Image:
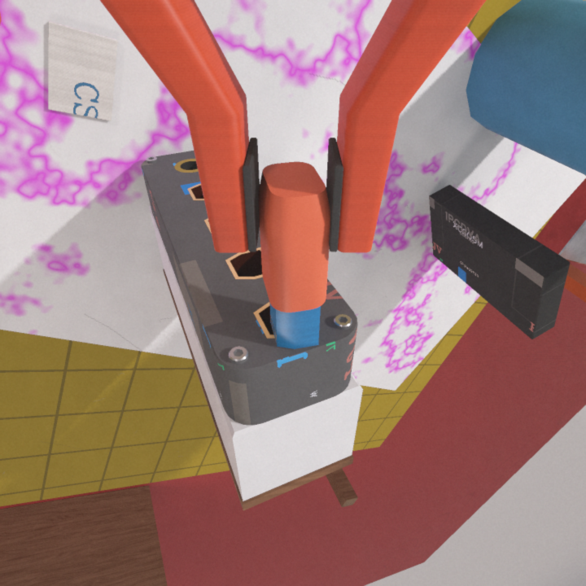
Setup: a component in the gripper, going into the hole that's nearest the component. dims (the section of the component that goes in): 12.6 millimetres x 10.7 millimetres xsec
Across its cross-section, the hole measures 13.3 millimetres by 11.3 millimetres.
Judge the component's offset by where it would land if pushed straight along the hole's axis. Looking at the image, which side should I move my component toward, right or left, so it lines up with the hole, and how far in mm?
Left, 2.8 mm

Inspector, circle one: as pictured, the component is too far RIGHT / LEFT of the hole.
Right

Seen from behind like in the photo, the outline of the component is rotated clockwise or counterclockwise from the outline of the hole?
clockwise

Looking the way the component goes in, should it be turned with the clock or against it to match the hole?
Against it

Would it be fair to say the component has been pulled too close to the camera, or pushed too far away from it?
pulled

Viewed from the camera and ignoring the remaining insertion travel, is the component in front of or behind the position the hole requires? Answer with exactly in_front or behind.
in_front
